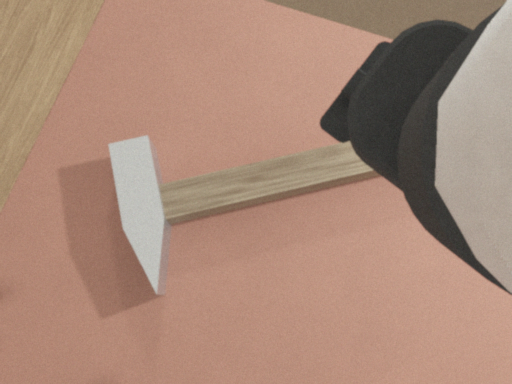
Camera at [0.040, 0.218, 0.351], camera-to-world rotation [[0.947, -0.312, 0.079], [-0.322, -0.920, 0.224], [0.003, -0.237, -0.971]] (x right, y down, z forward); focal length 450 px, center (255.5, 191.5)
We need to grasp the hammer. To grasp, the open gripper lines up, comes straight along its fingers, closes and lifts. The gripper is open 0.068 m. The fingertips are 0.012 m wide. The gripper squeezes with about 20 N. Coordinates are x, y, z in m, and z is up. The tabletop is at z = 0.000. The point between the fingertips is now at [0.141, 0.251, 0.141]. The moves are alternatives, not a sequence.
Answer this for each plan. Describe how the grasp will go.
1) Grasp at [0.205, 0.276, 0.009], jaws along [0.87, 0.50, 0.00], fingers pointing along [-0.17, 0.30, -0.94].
A finger catches its edge, and pushes it aside.
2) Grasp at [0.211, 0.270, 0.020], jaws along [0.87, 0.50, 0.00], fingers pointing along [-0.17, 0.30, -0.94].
The fingers miss it, and close on air.
